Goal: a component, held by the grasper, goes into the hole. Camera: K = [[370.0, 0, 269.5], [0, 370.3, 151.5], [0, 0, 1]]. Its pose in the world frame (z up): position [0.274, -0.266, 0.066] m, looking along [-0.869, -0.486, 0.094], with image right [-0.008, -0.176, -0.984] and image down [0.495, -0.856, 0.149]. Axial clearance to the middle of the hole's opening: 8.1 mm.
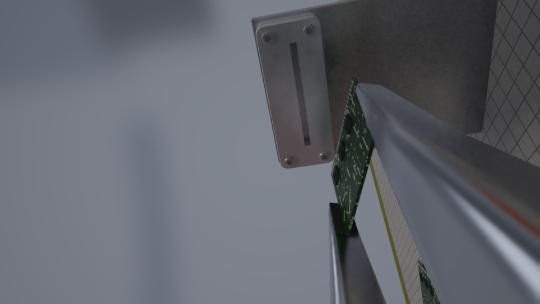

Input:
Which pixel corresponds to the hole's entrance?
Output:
(300, 97)
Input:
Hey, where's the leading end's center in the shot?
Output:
(342, 128)
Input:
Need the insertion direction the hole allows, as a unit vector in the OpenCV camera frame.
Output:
[0.01, -0.49, 0.87]
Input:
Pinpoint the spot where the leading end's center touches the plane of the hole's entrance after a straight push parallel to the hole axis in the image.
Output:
(339, 121)
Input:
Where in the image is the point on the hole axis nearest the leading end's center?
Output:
(302, 103)
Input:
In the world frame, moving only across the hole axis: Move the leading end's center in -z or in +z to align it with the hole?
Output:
+z
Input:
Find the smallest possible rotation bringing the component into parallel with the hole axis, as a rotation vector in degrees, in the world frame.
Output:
[0, 0, 0]
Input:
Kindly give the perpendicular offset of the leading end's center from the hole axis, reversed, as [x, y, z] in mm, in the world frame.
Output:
[0.0, 16.6, 18.0]
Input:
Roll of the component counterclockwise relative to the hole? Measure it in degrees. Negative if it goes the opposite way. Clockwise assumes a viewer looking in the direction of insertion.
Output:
-16
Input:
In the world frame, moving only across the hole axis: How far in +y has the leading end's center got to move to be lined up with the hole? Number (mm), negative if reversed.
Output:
16.6
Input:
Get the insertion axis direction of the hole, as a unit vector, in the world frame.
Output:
[-1.00, 0.00, 0.00]
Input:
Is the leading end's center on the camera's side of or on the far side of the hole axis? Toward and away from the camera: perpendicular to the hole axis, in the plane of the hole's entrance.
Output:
far side
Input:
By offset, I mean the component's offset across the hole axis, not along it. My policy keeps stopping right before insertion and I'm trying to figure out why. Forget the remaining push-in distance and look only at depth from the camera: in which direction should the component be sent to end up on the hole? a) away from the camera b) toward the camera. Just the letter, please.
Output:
b
